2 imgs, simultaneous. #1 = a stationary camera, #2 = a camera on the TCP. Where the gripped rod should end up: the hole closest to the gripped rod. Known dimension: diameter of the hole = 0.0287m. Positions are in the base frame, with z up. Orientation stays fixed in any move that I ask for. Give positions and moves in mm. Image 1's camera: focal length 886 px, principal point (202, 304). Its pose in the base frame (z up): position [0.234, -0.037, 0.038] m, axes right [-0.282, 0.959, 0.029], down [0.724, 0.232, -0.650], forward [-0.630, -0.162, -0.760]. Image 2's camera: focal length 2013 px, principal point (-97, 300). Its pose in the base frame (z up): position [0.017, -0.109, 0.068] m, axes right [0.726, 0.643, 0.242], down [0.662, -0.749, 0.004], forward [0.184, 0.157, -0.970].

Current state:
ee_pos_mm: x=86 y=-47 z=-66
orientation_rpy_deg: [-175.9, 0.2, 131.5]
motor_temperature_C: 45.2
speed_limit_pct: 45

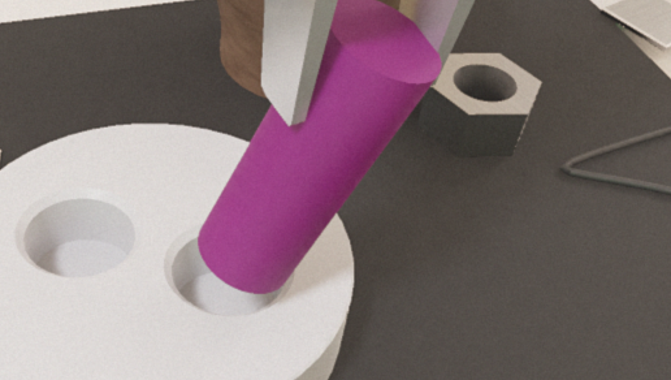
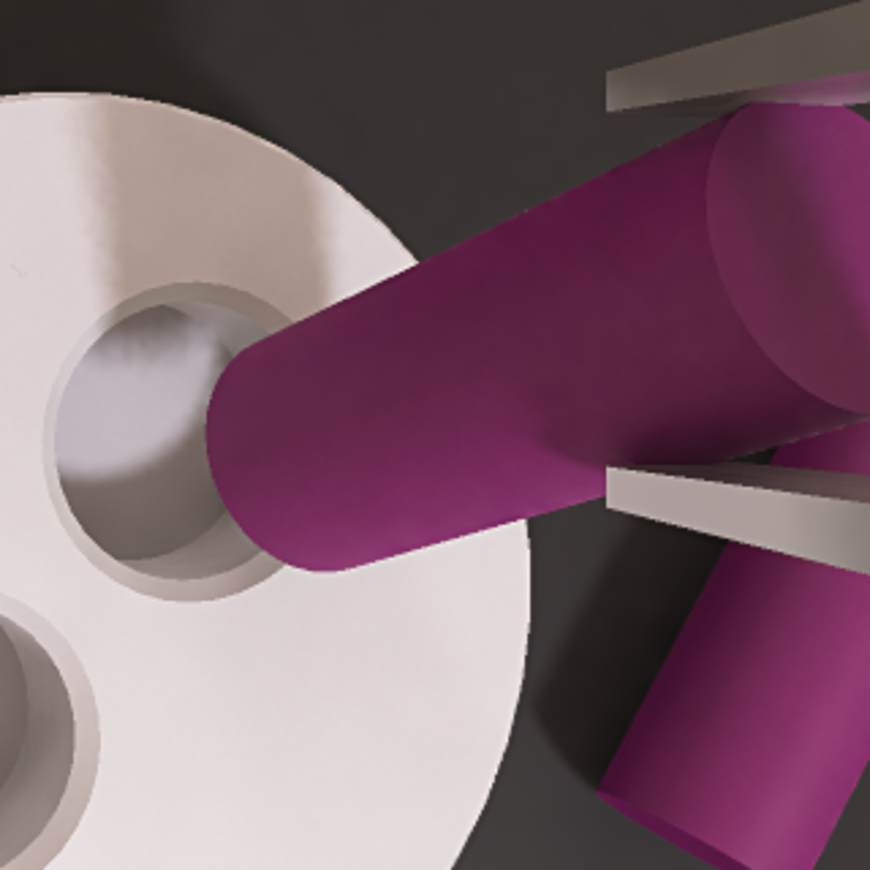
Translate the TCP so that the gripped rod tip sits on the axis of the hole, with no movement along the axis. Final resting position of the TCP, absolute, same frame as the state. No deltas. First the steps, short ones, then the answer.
Now at x=86 y=-47 z=-66
Move by x=-6 y=-5 z=0
x: 86 - 6 = 80
y: -47 - 5 = -52
z: -66 + 0 = -66
Answer: x=80 y=-52 z=-66
